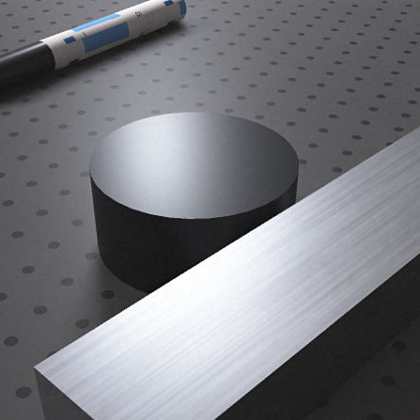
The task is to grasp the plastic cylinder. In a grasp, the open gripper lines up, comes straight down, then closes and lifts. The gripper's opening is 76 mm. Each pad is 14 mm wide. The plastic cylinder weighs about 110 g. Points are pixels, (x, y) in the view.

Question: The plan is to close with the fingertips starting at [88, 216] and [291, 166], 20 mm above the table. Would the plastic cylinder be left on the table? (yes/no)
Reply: no
